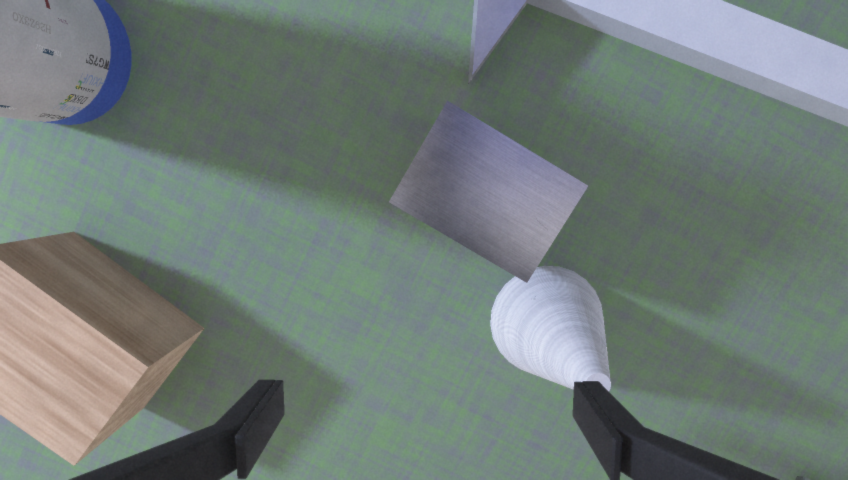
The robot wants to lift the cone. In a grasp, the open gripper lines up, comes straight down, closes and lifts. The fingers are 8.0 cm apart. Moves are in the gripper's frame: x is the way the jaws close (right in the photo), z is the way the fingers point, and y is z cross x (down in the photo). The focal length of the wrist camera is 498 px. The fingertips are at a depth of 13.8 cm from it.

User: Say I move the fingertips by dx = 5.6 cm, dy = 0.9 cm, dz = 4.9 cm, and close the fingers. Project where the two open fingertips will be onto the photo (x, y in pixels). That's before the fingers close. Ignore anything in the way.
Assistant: (471, 363) and (684, 364)

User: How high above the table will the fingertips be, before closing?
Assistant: 4.9 cm

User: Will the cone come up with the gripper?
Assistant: Yes.

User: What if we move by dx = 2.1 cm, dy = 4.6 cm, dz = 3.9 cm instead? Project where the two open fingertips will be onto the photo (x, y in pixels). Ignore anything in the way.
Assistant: (376, 468) and (594, 469)

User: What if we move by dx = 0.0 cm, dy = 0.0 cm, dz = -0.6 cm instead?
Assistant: (278, 406) and (578, 407)

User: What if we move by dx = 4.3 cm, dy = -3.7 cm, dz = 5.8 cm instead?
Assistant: (437, 238) and (646, 238)

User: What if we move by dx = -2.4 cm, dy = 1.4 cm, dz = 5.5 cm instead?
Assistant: (265, 367) and (470, 368)
